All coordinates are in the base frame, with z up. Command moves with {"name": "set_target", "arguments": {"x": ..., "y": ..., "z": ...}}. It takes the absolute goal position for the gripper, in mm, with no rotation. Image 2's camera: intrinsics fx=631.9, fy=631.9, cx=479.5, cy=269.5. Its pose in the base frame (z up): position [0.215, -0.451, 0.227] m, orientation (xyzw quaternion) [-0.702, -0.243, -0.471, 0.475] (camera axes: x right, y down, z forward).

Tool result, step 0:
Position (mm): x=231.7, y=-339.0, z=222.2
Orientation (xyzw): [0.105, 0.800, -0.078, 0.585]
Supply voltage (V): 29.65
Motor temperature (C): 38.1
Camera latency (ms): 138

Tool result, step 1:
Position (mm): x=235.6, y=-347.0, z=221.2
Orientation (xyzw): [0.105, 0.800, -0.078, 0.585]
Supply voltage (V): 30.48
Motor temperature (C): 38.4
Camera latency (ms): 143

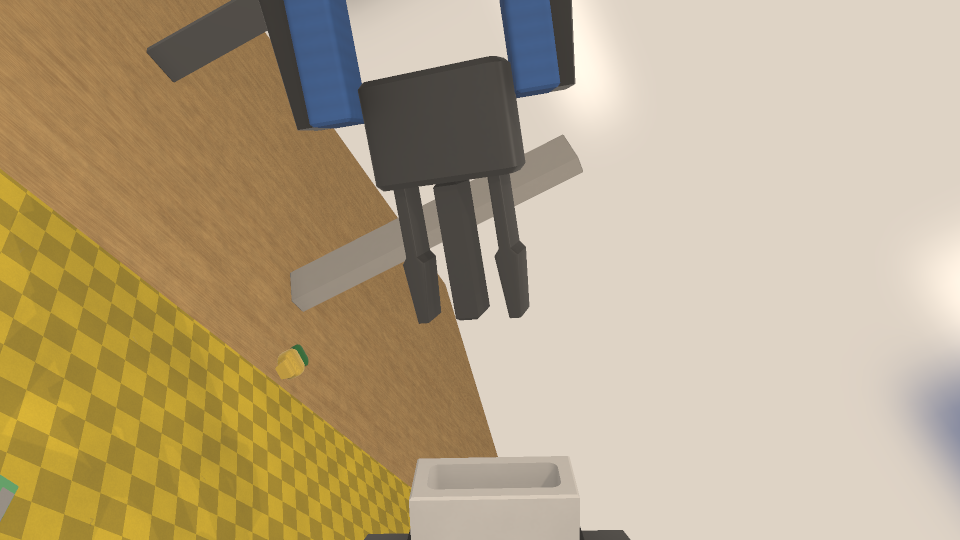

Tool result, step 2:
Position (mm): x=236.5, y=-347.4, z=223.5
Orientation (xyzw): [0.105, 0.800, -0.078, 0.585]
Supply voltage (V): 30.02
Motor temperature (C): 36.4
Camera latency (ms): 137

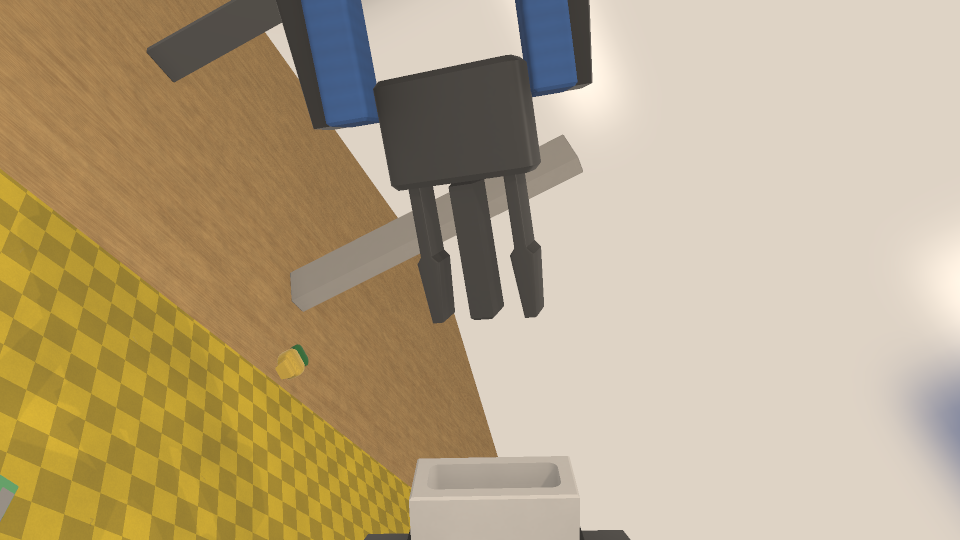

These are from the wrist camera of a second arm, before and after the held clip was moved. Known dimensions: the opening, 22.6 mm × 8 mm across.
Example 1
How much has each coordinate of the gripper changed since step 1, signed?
x=0.9, y=-0.4, z=2.3

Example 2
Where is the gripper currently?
x=236.5, y=-347.4, z=223.5

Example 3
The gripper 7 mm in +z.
{"name": "set_target", "arguments": {"x": 236.5, "y": -347.4, "z": 230.5}}
